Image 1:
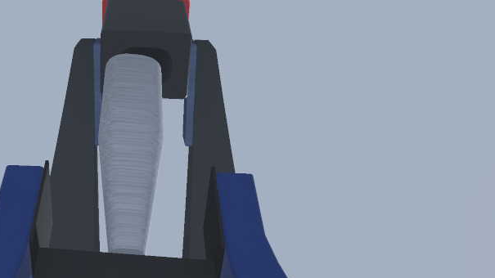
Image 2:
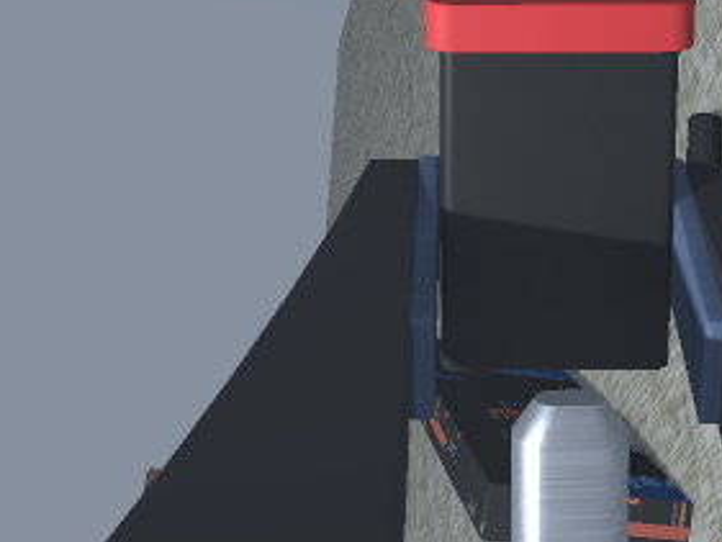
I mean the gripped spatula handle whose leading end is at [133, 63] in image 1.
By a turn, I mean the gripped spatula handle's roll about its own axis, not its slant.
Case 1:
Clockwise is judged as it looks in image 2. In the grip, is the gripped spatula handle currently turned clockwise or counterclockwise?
Counterclockwise

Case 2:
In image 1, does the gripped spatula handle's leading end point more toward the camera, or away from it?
Away
